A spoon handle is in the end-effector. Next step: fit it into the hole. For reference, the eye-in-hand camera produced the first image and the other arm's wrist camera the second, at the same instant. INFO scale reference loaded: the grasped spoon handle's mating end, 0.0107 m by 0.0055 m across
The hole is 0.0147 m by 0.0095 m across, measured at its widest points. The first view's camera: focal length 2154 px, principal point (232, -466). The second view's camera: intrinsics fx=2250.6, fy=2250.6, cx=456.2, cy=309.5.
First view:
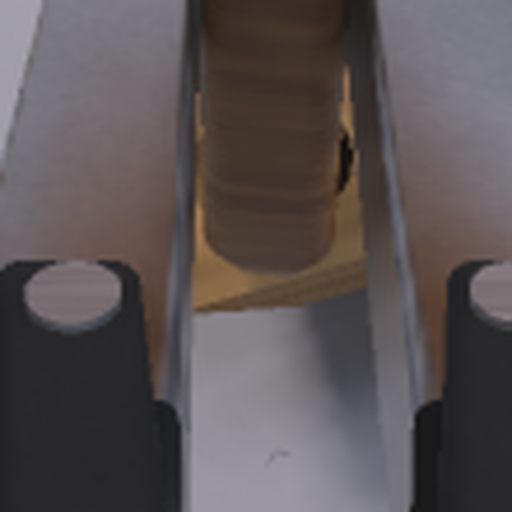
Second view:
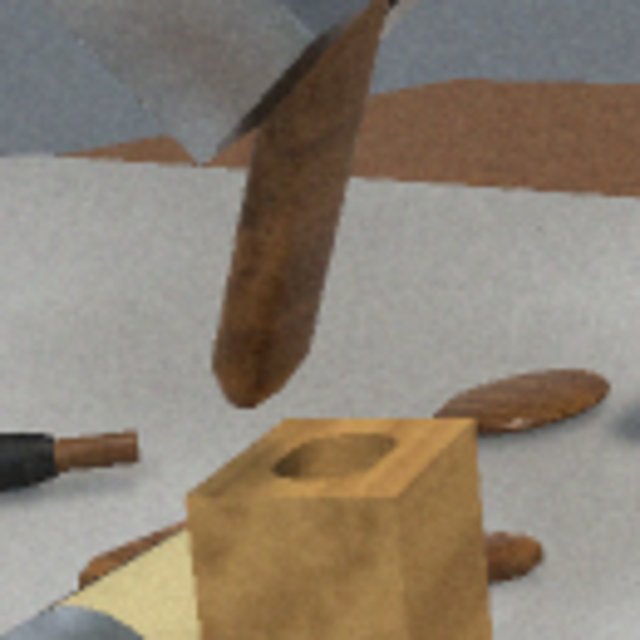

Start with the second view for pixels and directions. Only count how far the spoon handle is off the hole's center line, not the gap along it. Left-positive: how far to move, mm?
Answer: -7 mm
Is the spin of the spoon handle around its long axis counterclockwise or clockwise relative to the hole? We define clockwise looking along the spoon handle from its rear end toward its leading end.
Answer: Clockwise
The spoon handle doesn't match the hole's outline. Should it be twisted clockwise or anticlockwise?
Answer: anticlockwise
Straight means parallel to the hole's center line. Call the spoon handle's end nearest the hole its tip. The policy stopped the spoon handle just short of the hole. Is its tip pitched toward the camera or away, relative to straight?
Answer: Its tip is pitched away from the camera.
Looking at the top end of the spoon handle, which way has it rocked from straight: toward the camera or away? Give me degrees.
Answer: Toward the camera, 28°
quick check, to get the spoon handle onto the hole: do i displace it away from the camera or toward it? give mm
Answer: toward the camera, 4 mm
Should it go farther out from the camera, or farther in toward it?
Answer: Farther in toward the camera, 4 mm.
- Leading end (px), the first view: (268, 256)
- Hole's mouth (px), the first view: (271, 165)
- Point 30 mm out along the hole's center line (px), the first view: (179, 147)
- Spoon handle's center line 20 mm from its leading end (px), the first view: (271, 126)
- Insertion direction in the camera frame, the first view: [0.24, 0.31, 0.92]
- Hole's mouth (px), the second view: (335, 455)
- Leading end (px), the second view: (254, 389)
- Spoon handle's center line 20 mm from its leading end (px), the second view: (291, 211)
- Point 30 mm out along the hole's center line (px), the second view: (303, 121)
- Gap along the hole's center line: 6 mm
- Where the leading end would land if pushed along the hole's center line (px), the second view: (260, 452)
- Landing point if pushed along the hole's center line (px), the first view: (283, 256)
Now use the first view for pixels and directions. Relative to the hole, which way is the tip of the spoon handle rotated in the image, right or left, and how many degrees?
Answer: Left, 12 degrees
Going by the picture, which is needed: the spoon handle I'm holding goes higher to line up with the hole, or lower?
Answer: higher
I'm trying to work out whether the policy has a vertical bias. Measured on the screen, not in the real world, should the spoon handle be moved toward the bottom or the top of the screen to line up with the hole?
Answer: Top
